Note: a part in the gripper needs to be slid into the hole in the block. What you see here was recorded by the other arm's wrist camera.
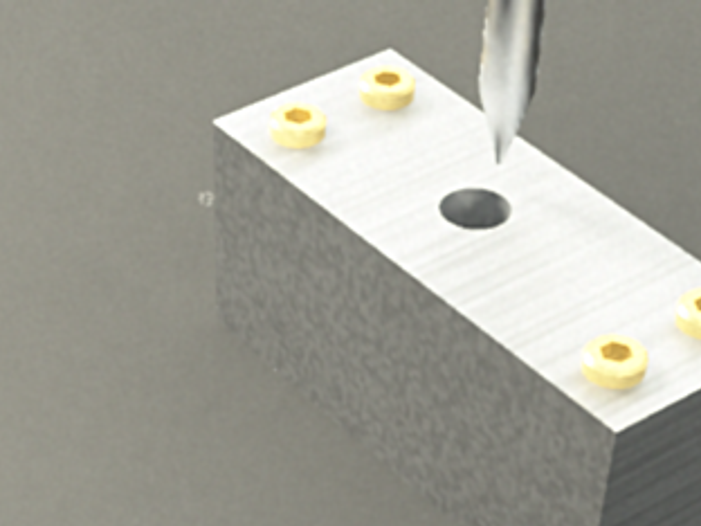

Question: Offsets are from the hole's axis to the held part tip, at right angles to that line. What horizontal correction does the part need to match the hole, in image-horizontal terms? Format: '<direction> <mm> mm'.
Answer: left 1.5 mm
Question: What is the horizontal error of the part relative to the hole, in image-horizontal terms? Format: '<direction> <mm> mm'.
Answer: right 1.5 mm
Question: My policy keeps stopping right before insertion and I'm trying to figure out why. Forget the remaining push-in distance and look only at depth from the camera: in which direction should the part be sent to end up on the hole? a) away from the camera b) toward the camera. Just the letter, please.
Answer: b
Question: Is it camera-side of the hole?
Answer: No.
